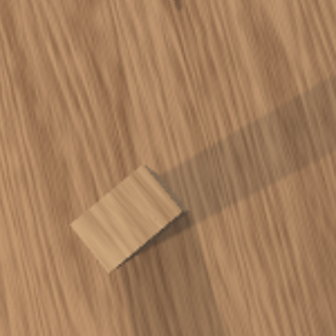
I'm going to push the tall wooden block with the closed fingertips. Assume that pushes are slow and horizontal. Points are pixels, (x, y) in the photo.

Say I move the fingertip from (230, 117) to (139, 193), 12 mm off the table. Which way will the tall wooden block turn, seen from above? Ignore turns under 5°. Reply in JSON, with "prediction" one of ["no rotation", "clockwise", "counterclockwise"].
{"prediction": "counterclockwise"}
